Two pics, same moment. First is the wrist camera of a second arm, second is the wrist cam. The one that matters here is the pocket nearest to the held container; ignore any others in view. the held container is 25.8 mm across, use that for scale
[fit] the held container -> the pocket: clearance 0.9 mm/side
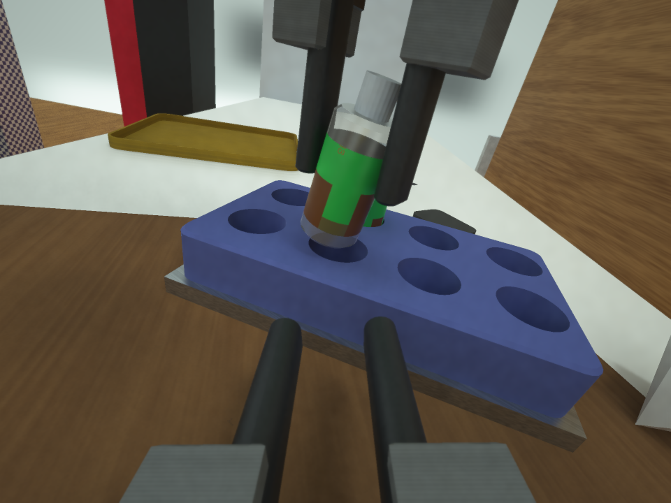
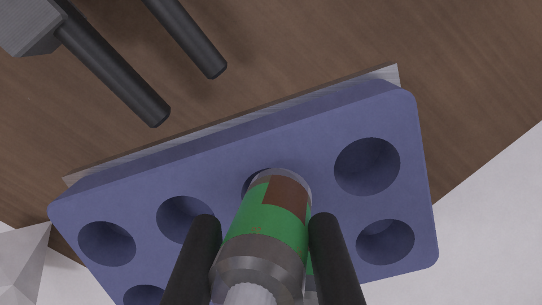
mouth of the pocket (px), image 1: (338, 246)
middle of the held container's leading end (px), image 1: (328, 232)
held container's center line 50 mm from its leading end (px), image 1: (370, 117)
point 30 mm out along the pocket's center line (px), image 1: (351, 183)
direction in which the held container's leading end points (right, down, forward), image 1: [-0.31, 0.77, 0.56]
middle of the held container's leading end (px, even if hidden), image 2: (280, 193)
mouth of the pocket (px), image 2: (272, 196)
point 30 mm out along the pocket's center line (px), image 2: (273, 243)
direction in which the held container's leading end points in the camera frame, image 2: [0.18, -0.40, 0.90]
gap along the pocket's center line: 7 mm
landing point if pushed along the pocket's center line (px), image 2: (279, 185)
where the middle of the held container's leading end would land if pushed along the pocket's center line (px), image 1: (325, 246)
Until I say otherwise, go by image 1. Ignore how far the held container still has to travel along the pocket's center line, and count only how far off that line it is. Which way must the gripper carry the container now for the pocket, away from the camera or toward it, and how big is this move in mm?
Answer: Away from the camera, 3 mm.
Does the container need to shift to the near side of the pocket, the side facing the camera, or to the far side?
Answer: far
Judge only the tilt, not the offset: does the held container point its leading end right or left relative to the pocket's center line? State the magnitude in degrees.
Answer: left, 9°
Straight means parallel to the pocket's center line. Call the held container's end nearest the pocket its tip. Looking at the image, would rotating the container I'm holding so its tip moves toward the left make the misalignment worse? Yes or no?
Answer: Yes
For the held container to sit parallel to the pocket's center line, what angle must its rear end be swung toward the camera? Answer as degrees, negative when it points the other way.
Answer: -5
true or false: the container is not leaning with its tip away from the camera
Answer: false
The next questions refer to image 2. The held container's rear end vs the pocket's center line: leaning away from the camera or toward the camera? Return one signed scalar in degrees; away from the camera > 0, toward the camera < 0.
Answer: 0
